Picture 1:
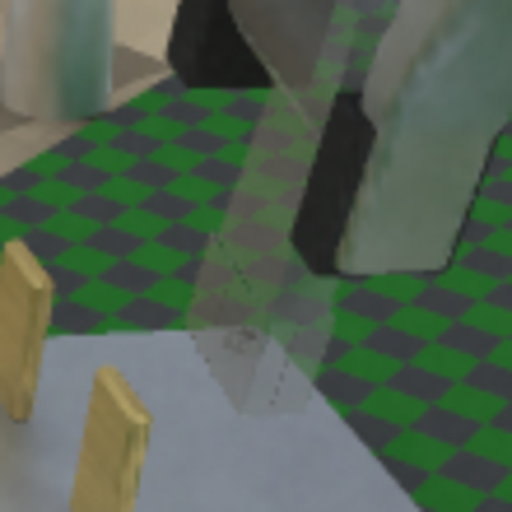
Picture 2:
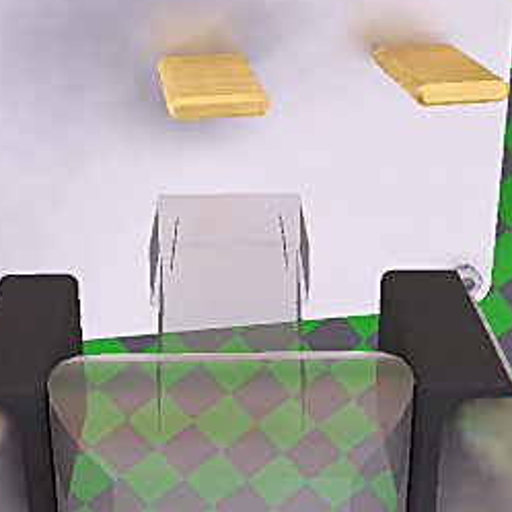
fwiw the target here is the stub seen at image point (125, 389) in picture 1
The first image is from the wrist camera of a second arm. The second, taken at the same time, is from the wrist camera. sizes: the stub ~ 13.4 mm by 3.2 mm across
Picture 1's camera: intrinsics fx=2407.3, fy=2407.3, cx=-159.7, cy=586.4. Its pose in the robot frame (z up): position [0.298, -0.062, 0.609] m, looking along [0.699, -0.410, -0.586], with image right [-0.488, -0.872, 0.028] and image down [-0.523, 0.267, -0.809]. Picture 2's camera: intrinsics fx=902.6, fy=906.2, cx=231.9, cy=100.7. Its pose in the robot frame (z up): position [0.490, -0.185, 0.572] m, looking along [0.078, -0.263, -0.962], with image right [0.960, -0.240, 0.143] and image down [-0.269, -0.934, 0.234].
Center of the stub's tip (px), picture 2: (220, 108)
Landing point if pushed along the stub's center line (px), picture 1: (239, 379)
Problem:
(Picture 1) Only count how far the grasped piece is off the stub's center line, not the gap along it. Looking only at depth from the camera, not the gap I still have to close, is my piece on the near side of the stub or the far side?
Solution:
It's on the far side.
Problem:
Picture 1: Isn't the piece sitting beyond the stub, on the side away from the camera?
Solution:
Yes
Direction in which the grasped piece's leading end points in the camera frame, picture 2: [-0.01, -0.32, 0.95]
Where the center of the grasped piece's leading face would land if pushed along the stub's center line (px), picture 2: (227, 217)
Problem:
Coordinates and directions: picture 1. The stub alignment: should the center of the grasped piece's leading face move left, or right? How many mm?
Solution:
Left, 13.3 mm
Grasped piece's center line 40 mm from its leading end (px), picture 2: (231, 416)
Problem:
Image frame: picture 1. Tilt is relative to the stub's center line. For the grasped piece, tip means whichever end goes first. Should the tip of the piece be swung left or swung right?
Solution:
It should be swung right.
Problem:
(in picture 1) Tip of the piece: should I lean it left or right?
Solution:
Right.
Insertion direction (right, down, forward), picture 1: [-0.11, 0.82, 0.56]
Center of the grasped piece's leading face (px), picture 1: (242, 369)
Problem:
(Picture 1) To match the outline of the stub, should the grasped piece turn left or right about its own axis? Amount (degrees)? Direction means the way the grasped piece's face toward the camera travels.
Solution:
0 degrees
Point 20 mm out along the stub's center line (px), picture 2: (244, 167)
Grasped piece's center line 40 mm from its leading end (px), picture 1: (333, 84)
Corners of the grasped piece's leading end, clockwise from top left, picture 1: (181, 324), (244, 321), (305, 415), (239, 420)
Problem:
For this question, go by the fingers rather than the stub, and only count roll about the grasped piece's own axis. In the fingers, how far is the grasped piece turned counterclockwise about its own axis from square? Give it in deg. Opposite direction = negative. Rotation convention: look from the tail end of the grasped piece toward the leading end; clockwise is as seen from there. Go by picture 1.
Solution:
0
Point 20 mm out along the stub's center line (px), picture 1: (155, 239)
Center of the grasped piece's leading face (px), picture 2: (229, 222)
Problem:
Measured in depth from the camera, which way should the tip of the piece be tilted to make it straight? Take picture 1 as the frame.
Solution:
Toward the camera
